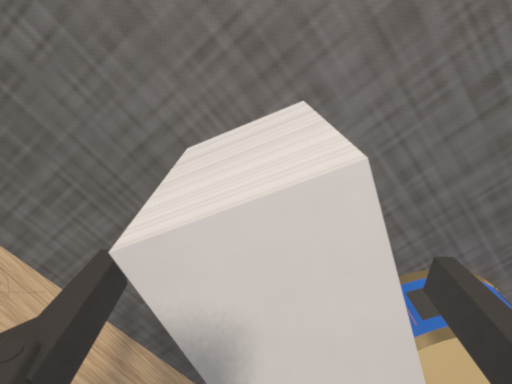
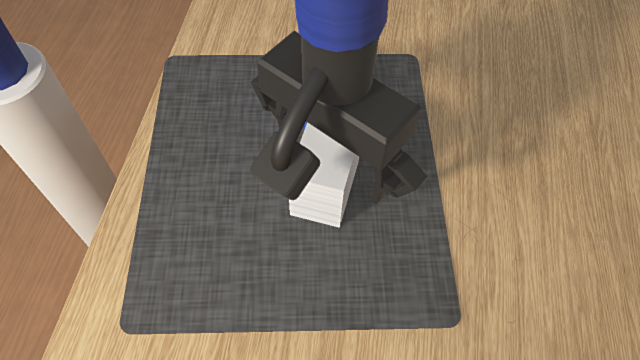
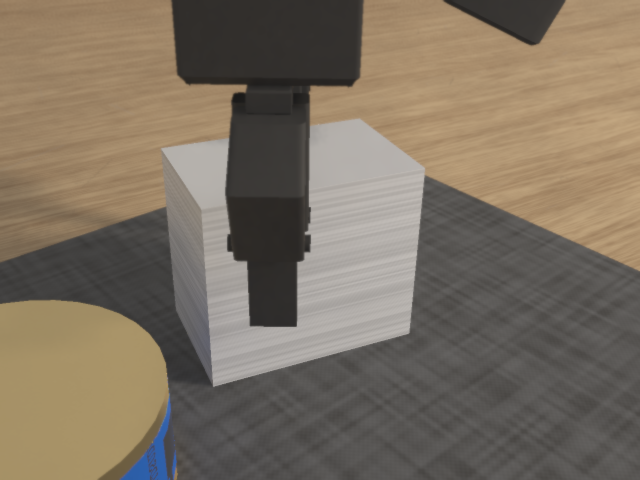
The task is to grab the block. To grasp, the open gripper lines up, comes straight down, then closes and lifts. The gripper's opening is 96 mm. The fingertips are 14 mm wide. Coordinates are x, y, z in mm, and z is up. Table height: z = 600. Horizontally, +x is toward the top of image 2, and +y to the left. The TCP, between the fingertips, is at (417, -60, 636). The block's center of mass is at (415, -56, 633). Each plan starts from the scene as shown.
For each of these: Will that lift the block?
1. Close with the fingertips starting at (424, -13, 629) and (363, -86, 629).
Yes
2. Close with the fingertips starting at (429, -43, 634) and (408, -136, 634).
No
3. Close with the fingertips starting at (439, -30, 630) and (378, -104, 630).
Yes
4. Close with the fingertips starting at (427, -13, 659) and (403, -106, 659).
Yes
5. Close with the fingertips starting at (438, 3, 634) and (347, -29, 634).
No
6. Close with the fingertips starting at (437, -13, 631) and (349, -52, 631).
No
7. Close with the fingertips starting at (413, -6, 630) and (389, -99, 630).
Yes
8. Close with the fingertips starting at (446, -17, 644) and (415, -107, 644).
Yes
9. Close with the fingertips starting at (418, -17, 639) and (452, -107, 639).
Yes
